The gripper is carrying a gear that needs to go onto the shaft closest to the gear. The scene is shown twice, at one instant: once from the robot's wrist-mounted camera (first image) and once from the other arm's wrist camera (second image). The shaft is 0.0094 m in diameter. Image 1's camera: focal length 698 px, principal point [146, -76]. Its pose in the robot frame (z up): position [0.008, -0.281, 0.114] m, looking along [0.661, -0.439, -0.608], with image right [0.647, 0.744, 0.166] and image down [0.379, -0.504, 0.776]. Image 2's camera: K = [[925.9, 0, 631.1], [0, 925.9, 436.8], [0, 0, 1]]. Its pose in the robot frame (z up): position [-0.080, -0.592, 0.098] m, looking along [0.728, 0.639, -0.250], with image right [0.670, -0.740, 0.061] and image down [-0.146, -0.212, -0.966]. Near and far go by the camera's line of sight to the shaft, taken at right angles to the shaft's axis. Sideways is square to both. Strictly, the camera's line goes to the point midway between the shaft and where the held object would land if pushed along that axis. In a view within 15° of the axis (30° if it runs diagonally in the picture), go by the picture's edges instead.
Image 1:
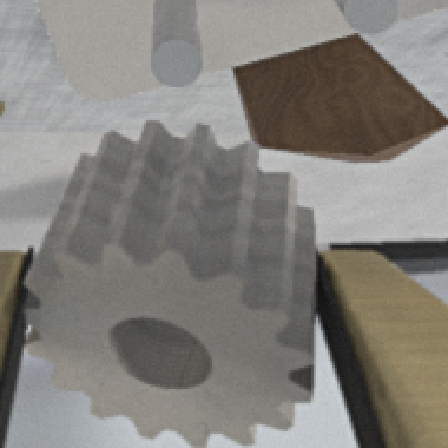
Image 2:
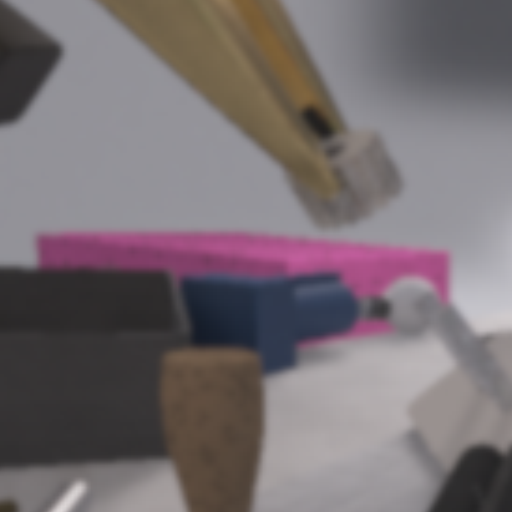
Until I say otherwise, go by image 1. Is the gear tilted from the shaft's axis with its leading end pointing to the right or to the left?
right
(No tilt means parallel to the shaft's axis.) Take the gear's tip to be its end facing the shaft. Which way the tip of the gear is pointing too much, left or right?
It points too much to the right.
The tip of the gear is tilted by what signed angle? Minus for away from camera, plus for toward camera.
+10°
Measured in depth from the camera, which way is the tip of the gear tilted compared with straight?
Toward the camera
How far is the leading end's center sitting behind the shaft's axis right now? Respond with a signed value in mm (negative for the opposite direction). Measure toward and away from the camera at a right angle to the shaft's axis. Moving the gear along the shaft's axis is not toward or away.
0.1
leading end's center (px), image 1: [188, 219]
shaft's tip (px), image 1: [176, 64]
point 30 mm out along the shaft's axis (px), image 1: [179, 163]
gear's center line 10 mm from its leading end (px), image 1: [172, 291]
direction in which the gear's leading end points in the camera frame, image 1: [0.23, -0.43, 0.87]
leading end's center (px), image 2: [359, 203]
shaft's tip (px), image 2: [441, 310]
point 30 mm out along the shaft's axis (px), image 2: [382, 234]
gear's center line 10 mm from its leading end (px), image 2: [343, 174]
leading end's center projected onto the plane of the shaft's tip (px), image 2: [441, 309]
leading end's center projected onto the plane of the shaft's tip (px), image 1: [182, 64]
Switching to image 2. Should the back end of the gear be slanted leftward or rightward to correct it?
It should be slanted leftward.
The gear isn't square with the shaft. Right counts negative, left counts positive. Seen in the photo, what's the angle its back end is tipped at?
-8°
